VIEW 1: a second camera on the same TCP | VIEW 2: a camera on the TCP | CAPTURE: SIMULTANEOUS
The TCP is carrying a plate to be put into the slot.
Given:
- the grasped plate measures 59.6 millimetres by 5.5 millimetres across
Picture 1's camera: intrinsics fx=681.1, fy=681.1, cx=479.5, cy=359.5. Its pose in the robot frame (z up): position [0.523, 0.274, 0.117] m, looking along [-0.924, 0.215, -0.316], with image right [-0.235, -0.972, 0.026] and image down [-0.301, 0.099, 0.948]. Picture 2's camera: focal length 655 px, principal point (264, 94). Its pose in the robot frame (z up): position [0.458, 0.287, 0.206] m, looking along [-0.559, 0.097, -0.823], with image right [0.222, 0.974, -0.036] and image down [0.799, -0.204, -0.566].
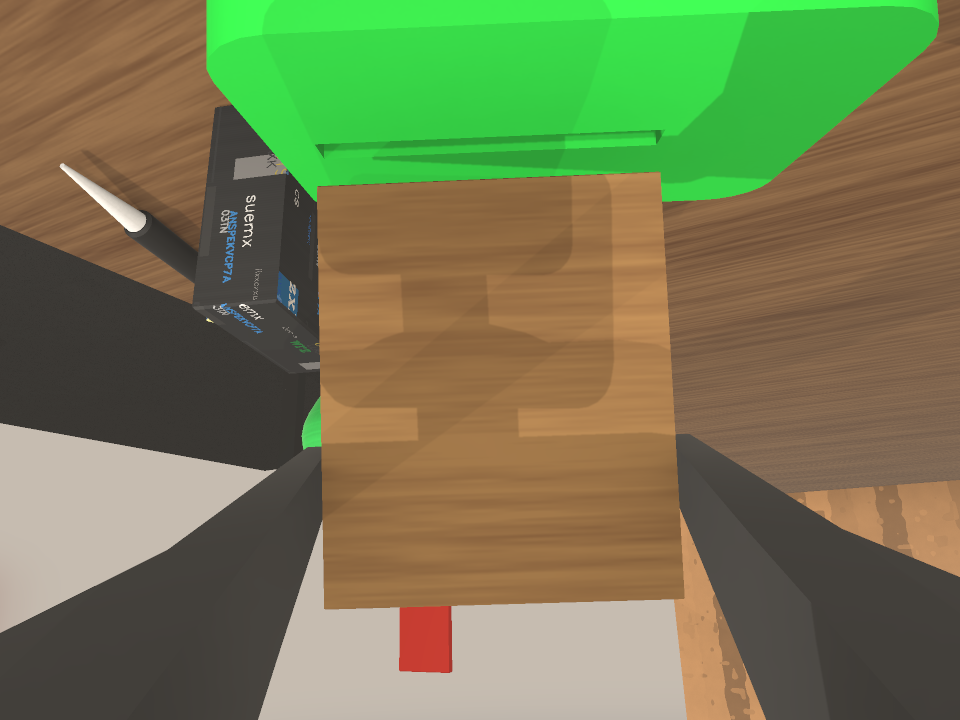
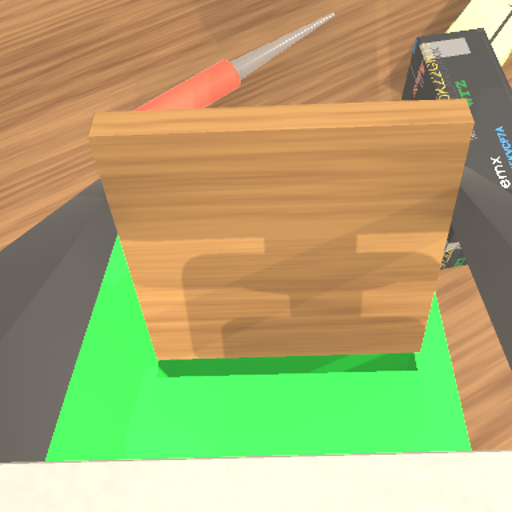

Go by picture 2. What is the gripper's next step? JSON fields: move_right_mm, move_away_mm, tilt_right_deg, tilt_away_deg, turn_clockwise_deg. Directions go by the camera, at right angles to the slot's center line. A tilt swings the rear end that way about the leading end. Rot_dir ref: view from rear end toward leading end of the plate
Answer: {"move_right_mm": -0.5, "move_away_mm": 0.0, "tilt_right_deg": 0, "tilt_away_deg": 0, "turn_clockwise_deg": 0}
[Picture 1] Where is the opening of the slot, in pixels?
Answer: (489, 144)
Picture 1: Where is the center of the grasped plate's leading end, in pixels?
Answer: (487, 183)
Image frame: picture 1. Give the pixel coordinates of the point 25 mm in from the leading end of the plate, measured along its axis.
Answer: (493, 323)
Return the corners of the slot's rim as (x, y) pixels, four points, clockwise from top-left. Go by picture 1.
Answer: (314, 144), (665, 129), (656, 145), (324, 158)
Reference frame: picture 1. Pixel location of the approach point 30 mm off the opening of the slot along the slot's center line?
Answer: (495, 311)
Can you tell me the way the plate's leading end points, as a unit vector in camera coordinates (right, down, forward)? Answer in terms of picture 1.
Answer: [-0.04, -1.00, 0.08]
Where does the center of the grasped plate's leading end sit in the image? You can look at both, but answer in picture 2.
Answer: (287, 345)
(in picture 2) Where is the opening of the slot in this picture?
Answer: (286, 360)
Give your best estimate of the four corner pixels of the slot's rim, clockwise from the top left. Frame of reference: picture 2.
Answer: (159, 350), (412, 343), (417, 370), (156, 377)
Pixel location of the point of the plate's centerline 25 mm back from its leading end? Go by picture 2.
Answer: (285, 284)
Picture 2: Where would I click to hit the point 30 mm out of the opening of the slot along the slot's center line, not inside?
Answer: (283, 290)
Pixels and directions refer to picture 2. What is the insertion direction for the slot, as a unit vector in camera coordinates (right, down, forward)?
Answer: [0.04, 0.75, 0.66]
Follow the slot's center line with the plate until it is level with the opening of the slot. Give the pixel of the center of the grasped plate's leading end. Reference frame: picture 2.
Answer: (288, 360)
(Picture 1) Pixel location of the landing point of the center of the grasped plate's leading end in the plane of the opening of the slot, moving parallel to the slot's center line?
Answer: (486, 144)
